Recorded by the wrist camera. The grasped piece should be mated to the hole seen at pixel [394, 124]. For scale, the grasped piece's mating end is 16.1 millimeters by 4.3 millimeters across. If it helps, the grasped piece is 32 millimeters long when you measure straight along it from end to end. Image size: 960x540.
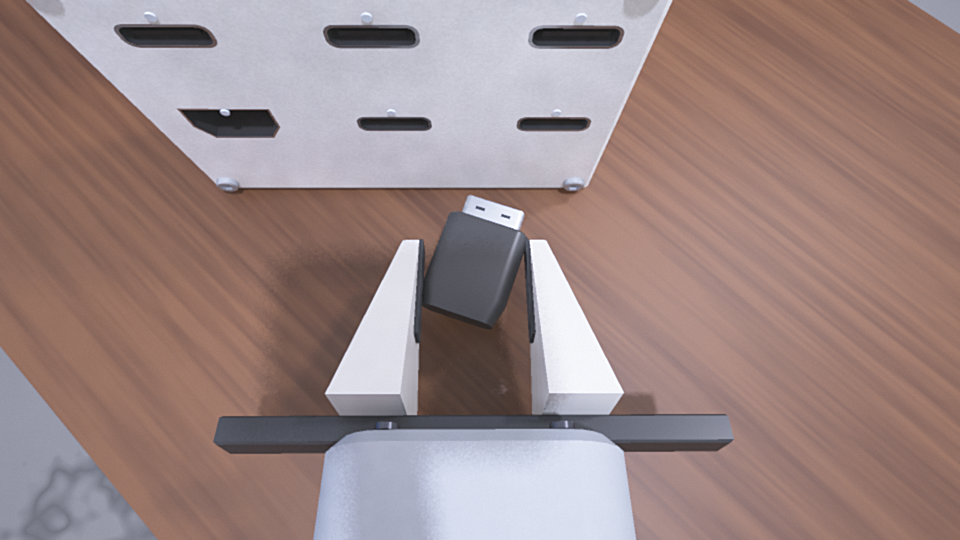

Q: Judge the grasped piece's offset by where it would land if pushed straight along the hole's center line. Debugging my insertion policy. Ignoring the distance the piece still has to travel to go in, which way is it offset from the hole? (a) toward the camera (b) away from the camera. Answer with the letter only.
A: b
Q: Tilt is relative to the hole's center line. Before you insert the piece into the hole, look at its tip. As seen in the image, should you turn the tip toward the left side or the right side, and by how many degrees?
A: The left side, 19 degrees
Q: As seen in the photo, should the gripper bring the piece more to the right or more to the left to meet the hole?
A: It should bring it more to the left.
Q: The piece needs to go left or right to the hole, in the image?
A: Left
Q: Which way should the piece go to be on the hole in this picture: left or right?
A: left
